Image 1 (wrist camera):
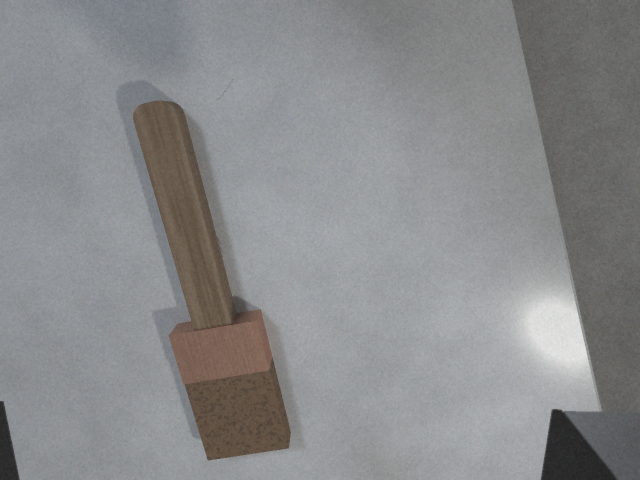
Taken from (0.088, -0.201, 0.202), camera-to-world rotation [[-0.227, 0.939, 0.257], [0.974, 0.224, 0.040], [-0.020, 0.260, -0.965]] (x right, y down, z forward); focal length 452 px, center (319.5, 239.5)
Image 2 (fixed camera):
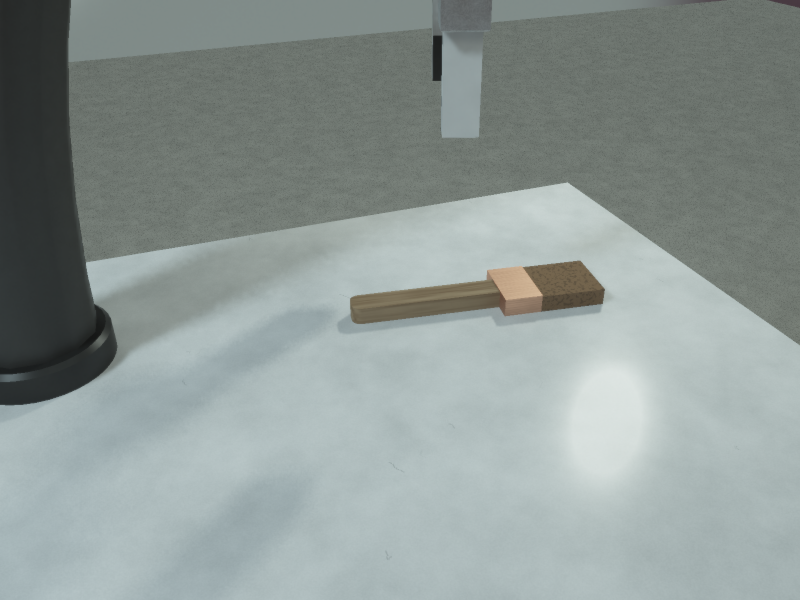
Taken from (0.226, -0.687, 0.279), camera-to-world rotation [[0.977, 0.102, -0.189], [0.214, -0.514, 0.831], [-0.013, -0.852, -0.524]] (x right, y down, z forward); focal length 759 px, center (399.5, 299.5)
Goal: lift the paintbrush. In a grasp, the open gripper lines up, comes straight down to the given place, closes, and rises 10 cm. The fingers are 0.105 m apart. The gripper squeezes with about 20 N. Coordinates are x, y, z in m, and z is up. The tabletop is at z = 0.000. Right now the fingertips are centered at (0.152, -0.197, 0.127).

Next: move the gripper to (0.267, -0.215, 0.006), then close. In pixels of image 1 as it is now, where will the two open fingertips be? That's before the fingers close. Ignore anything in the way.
(123, 458) and (324, 461)

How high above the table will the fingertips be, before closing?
0.006 m

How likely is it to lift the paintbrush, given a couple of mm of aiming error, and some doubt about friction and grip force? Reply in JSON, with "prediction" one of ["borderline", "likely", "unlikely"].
{"prediction": "borderline"}

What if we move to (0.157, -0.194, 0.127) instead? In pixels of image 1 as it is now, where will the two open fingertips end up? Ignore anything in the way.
(26, 469) and (547, 478)

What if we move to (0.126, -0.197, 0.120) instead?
(45, 317) and (572, 322)
